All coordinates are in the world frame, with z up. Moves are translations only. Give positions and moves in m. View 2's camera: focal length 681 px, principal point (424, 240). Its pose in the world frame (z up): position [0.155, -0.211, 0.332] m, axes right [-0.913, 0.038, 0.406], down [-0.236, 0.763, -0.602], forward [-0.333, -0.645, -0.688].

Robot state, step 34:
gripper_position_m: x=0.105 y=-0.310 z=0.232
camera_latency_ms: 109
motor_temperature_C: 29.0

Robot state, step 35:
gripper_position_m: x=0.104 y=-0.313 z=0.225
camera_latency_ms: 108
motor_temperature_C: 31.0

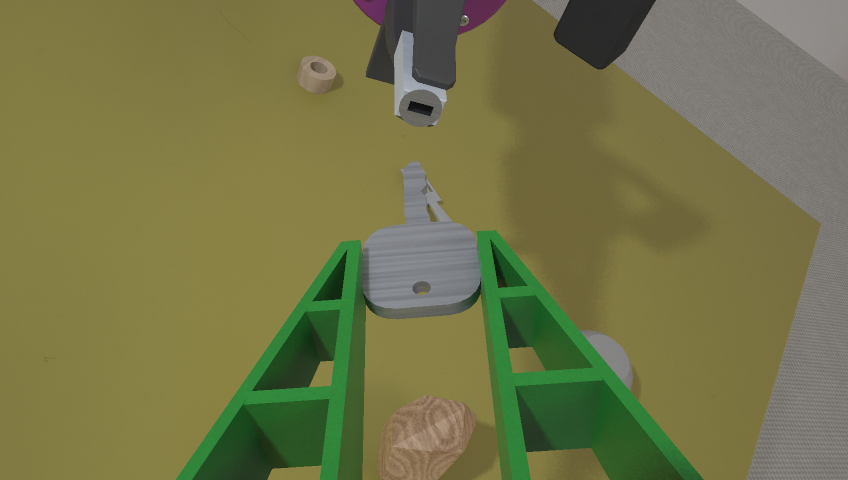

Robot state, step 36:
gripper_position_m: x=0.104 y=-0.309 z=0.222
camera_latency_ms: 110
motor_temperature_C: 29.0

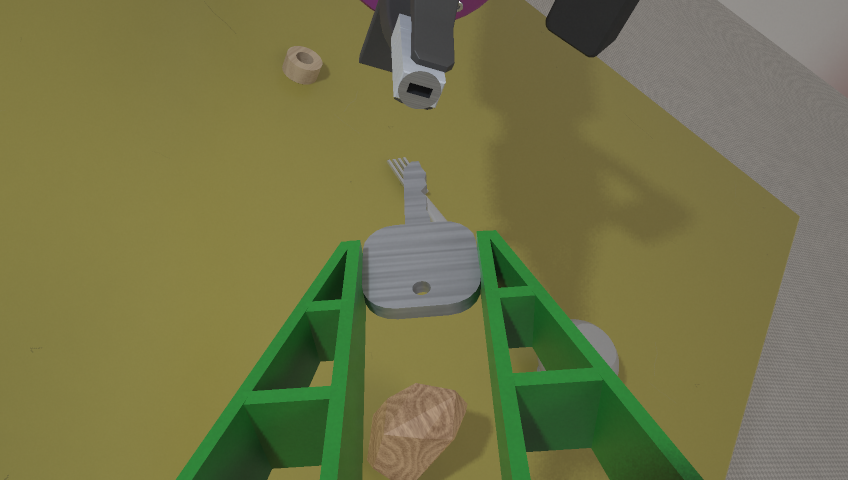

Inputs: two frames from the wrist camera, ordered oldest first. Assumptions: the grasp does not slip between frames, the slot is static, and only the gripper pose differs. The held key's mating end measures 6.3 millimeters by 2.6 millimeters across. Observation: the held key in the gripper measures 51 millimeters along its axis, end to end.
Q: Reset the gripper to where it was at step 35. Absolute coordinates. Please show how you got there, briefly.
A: Now at x=0.104 y=-0.309 z=0.222
Move by x=0.000 y=-0.004 z=0.003
x: 0.104 + 0.000 = 0.104
y: -0.309 - 0.004 = -0.313
z: 0.222 + 0.003 = 0.225
Answer: x=0.104 y=-0.313 z=0.225
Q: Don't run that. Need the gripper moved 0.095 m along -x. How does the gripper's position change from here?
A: x=-0.095 y=0.000 z=0.000
